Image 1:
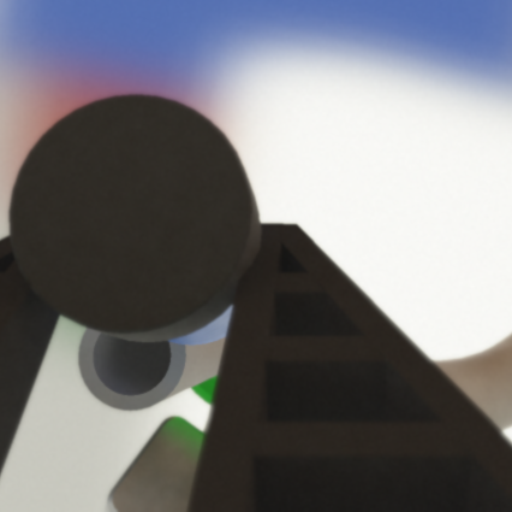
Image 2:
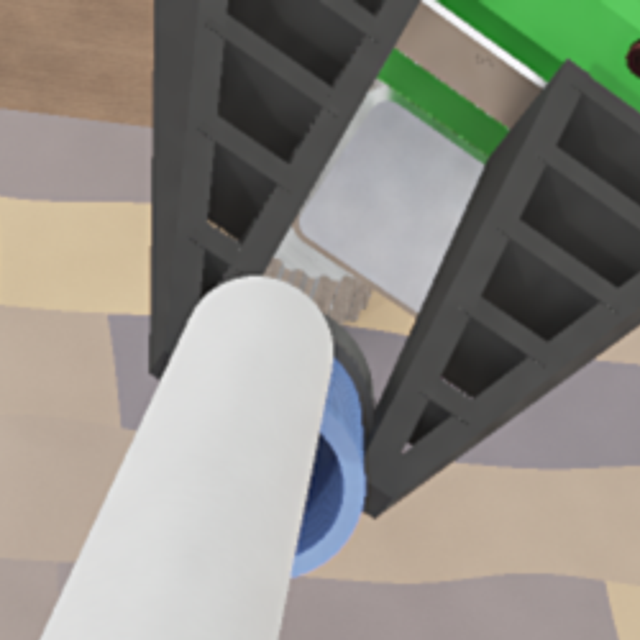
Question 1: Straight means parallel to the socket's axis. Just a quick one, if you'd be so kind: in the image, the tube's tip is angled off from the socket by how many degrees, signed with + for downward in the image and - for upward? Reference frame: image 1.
+5°
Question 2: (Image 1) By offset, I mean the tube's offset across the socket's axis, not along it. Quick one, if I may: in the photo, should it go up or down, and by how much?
Up, 10.1 mm
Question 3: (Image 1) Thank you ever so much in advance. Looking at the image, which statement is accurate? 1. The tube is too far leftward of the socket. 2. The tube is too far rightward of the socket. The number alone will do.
1
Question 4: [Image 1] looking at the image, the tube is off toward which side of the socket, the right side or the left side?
the left side
